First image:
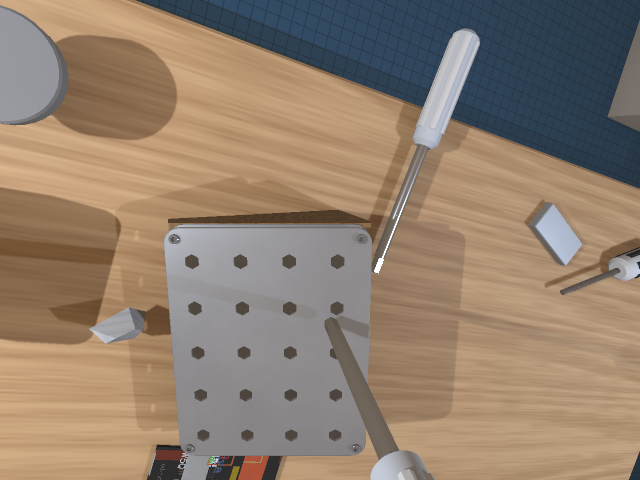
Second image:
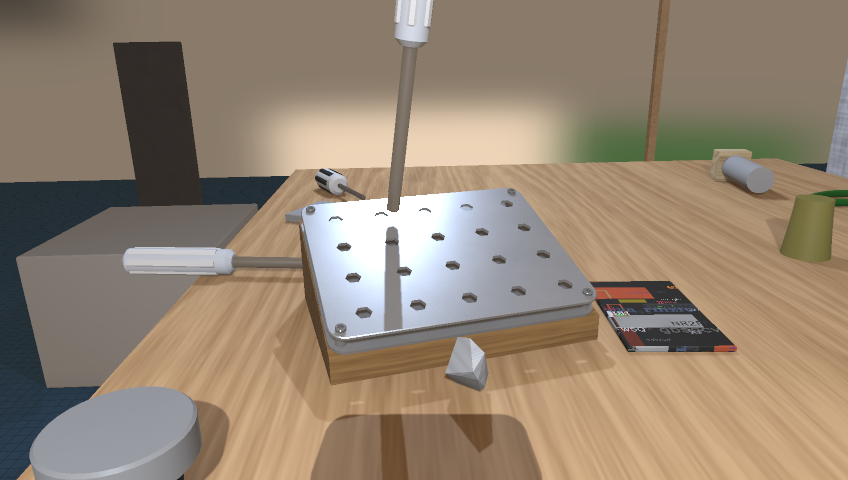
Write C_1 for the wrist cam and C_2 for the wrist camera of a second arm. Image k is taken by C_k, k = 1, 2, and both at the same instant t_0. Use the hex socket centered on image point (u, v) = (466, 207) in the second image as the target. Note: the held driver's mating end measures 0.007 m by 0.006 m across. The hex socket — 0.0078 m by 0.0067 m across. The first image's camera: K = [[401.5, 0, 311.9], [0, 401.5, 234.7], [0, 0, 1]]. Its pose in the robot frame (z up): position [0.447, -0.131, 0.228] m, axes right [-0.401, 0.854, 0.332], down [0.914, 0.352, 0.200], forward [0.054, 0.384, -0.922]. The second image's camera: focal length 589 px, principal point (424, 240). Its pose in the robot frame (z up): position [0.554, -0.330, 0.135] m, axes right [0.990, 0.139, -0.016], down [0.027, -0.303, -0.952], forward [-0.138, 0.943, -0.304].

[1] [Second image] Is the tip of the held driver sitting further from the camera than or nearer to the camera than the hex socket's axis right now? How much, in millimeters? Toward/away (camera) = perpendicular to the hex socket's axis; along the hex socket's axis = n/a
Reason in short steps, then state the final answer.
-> The second image: leading end at (392, 210), hex socket at (466, 207)
The first image: leading end at (330, 322), hex socket at (335, 395)
Let g be the gap along the axis, d the offset away from the second image's camera, and s the offset to the right in the second image
s ≈ -40.1 mm
In the second image it looks -7.0 mm out along the axis: 0.84 g + 0.54 d + 0.04 s = -7.0
In the first image it looks 0.7 mm across the axis (right is positive): 0.9 d - 0.44 s = 0.7
Solving: g = 5.7 mm, d = -18.8 mm
Final answer: Nearer, 18.8 mm
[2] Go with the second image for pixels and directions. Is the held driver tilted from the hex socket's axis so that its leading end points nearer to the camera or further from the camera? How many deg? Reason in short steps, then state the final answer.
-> If it were straight, the held driver would be seen about 57° from end-on
It's seen about 68° from end-on
Its back end leans 68 - 57 = 11° further from the camera, so its leading end points nearer to the camera
Final answer: Nearer, 11°
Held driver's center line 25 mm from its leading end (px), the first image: (343, 351)
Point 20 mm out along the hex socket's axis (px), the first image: (338, 420)
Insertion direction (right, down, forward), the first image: [0.00, -0.21, 0.98]
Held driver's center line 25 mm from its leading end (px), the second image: (397, 165)
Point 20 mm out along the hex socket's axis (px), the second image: (471, 176)
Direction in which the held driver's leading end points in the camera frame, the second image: [-0.12, 0.90, 0.41]
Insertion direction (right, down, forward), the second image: [-0.08, 0.80, 0.59]
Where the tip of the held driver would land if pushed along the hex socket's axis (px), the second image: (392, 218)
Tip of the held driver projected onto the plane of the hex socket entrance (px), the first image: (329, 318)
